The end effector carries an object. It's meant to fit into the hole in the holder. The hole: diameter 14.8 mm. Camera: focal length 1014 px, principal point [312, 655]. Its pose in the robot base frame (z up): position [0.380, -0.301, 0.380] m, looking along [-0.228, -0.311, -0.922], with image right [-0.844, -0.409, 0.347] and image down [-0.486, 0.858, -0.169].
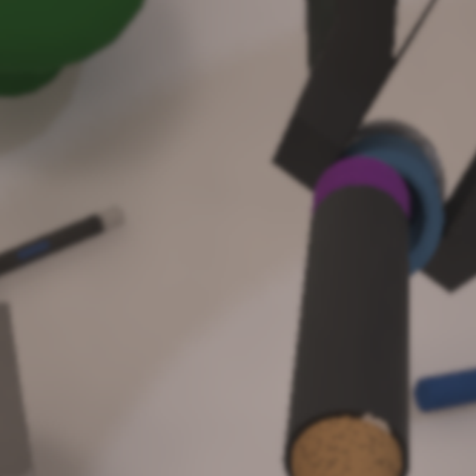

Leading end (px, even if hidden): [360, 202]
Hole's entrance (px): [378, 221]
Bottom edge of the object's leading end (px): [359, 241]
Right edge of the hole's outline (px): [425, 221]
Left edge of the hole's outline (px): [332, 220]
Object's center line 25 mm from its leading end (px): [355, 297]
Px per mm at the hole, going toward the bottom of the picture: 6.8
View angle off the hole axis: 9°

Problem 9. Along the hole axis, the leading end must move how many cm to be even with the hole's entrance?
Unclear when looking along the axis: about 0 to 1.8 cm. A look from the side would settle it.
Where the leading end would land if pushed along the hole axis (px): [364, 188]
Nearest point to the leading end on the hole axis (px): [376, 237]
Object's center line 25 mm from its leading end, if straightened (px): [353, 233]

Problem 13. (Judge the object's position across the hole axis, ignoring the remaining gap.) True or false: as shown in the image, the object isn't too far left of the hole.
False

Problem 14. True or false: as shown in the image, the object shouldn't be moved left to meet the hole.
True

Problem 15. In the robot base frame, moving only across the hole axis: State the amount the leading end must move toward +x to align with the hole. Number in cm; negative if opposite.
-0.5

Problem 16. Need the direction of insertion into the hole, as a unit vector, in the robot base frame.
[0.00, -0.75, -0.66]

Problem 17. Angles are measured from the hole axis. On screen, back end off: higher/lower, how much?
Lower, 19°

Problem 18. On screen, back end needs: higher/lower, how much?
Higher, 19°

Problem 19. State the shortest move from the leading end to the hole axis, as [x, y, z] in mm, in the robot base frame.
[-4.6, 1.8, -2.1]

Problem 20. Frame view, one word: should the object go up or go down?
down

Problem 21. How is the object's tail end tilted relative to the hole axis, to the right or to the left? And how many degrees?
1° right
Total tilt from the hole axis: 19°
